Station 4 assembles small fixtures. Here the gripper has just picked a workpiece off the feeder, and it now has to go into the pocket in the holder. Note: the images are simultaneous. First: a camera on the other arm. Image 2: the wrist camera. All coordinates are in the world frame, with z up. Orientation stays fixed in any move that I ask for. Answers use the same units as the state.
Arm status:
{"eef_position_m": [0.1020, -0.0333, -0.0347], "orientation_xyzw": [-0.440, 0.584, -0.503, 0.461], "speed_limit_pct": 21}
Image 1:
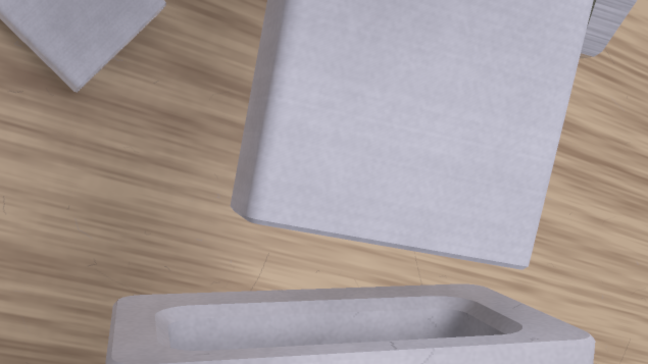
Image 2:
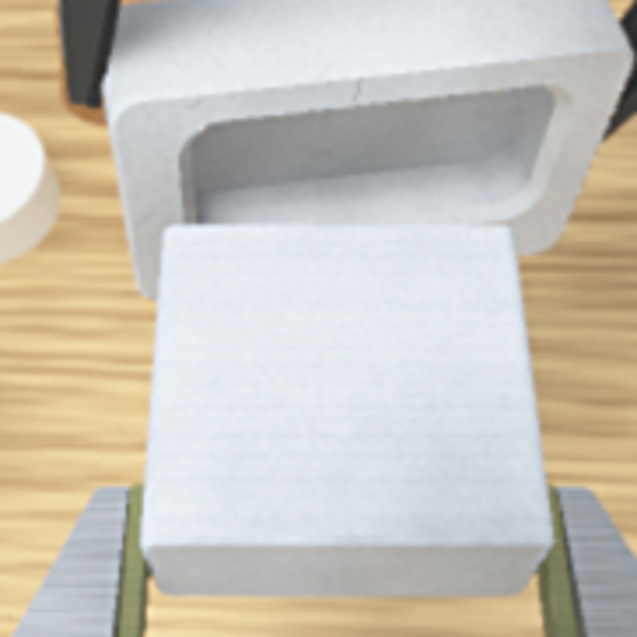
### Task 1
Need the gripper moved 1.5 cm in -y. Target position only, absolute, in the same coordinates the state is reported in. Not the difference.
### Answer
[0.1020, -0.0483, -0.0347]
